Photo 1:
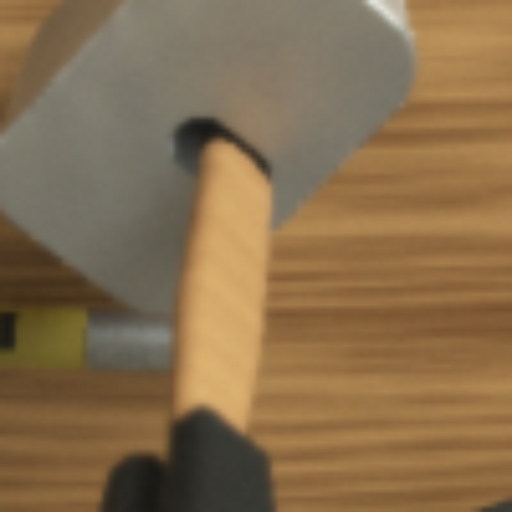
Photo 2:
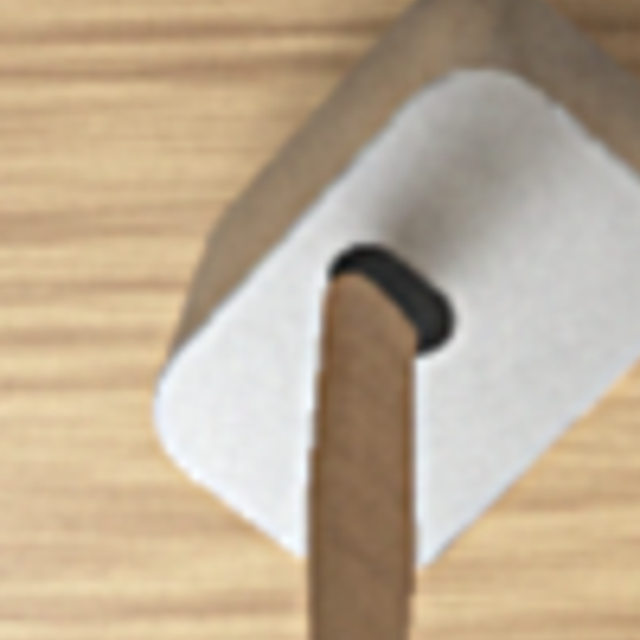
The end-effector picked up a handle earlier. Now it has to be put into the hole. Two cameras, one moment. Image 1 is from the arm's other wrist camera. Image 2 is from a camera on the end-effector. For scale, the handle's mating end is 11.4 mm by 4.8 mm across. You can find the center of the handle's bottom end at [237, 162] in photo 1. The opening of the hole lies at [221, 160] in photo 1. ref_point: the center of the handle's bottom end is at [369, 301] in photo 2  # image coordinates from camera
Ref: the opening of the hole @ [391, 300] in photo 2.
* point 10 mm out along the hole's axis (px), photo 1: [219, 196]
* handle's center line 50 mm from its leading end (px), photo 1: [214, 357]
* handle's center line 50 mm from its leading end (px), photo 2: [359, 576]
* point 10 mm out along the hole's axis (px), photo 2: [387, 341]
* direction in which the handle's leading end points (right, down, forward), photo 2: [0.02, -0.33, 0.94]
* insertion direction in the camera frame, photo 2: [0.06, -0.29, 0.96]
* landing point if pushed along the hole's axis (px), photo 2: [369, 299]
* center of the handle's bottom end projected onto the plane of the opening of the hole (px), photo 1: [237, 161]
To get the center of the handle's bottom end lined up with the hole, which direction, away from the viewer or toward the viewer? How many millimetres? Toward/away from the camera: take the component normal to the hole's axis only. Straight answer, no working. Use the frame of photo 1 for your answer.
0 mm
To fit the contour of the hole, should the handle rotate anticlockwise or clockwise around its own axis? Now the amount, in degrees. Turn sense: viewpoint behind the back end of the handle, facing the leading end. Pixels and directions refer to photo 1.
anticlockwise, 5.1°
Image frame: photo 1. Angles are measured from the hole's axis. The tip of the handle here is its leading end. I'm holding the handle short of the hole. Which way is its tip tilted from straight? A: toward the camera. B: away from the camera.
B
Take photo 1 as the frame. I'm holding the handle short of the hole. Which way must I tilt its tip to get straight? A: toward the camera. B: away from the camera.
A
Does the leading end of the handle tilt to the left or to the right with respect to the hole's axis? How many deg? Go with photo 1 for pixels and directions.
right, 2.1°
